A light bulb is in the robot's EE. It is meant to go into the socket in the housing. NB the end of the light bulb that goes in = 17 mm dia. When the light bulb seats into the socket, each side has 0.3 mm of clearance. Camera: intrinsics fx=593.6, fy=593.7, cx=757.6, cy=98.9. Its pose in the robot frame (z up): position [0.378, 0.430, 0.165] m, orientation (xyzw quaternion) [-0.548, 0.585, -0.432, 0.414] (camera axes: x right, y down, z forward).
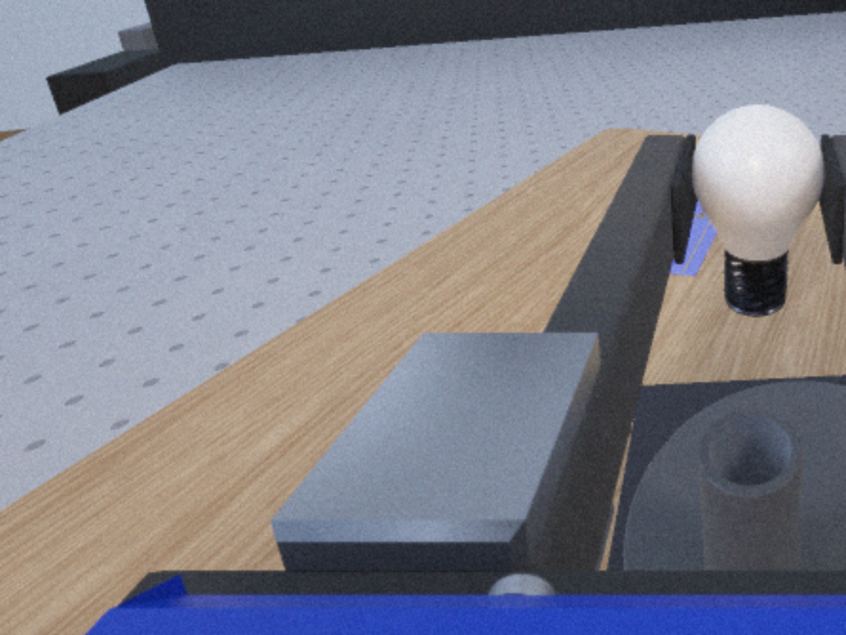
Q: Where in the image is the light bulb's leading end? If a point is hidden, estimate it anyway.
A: (755, 298)

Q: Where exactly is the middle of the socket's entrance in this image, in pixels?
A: (750, 448)

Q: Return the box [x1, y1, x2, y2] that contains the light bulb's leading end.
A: [726, 281, 784, 317]

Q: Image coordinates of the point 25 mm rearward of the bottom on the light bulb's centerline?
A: (757, 214)

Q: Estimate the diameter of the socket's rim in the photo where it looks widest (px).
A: 82 px

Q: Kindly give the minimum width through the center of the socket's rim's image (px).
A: 69 px

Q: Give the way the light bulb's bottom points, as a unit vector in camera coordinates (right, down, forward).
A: [-0.02, 0.95, 0.31]

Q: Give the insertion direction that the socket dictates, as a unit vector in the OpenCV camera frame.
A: [0.01, 0.96, 0.28]

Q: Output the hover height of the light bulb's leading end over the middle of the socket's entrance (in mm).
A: 12.6 mm

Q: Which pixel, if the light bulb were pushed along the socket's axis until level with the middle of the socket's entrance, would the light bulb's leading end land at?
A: (755, 338)

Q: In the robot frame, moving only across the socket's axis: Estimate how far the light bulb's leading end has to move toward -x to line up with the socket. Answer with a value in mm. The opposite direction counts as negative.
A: 35.2

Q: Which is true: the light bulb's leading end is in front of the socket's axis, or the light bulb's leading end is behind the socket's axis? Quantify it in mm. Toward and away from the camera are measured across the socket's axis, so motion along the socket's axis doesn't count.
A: Behind, 35.3 mm

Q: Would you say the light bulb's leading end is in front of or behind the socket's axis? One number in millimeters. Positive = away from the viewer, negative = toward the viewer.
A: 35.3

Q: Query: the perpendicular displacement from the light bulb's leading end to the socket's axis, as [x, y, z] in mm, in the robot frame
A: [-35.2, 3.0, 0.0]

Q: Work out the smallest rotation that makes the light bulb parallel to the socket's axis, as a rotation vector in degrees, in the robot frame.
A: [-2, 1, 0]

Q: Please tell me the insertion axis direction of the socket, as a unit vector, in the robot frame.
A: [0.00, 0.00, -1.00]

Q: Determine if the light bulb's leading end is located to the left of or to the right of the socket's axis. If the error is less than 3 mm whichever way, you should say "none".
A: none

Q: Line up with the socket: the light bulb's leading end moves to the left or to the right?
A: Left
